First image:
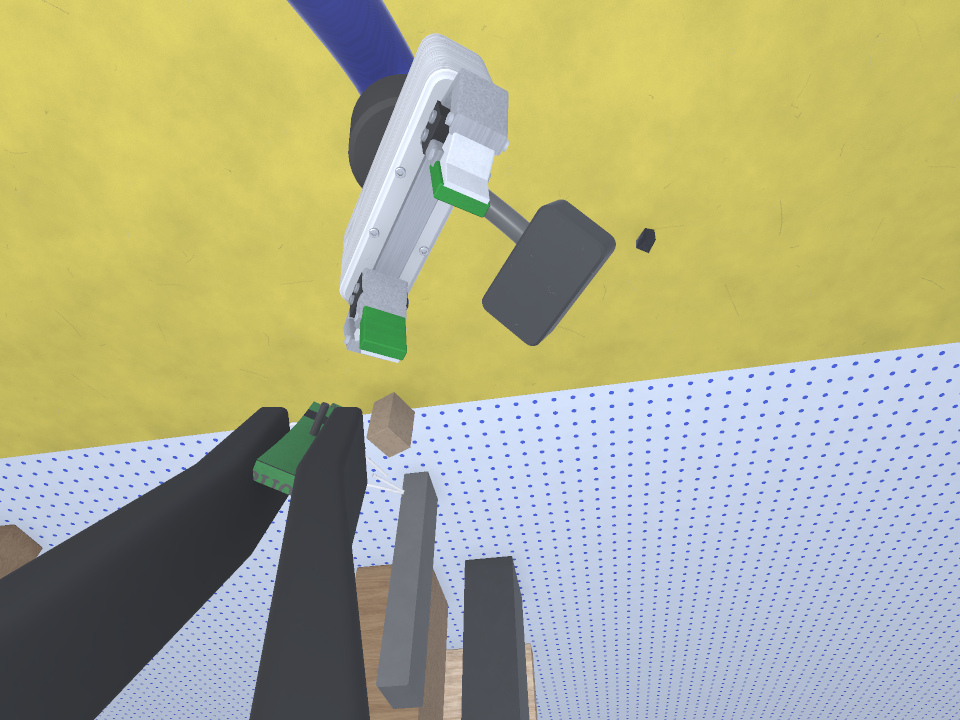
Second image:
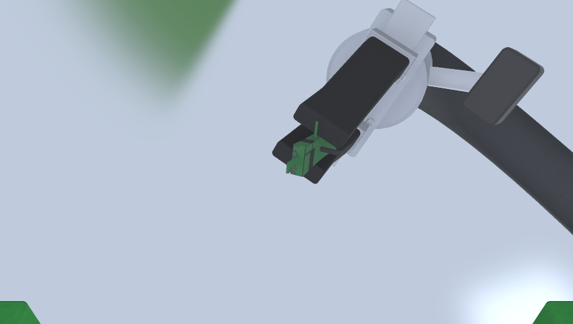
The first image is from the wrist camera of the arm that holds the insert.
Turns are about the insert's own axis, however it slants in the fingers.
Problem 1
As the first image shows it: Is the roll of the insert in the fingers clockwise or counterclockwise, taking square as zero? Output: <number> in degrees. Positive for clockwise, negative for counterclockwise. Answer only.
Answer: 25
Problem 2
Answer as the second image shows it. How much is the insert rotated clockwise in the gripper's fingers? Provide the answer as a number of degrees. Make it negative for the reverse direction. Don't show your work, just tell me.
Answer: -25
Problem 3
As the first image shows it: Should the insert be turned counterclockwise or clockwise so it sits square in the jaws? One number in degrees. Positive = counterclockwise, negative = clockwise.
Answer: 25
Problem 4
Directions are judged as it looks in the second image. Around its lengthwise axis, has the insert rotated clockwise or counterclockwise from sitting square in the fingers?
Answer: counterclockwise
